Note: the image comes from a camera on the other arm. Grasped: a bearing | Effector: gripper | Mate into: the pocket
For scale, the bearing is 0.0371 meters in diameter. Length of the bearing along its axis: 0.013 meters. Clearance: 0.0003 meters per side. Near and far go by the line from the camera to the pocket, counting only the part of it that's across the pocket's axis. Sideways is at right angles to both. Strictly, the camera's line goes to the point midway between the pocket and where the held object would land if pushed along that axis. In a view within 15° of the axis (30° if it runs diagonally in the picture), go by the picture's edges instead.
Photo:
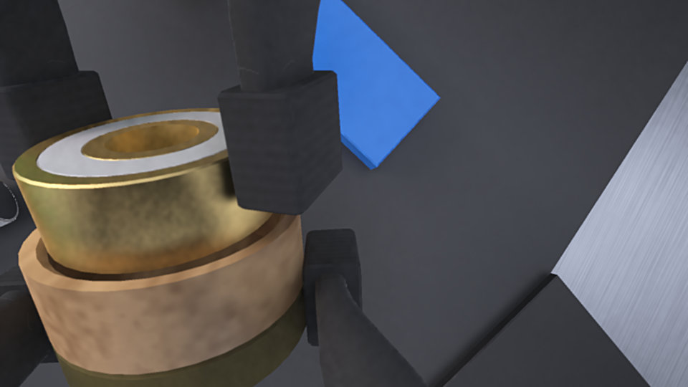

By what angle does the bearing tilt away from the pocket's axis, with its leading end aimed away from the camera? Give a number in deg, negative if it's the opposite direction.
3
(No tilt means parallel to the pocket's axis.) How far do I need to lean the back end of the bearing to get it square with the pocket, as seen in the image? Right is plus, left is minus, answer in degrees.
2°
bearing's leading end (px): (172,208)
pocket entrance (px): (173,214)
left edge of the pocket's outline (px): (46,240)
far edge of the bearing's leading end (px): (164,172)
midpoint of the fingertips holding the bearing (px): (169,174)
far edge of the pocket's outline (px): (166,181)
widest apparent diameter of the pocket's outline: 240 px
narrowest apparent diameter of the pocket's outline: 87 px
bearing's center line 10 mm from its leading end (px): (157,154)
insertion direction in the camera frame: [0.04, 0.92, 0.39]
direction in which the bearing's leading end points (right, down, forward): [0.05, 0.90, 0.44]
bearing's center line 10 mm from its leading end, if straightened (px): (159,153)
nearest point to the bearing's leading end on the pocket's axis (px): (172,208)
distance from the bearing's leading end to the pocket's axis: 0 mm
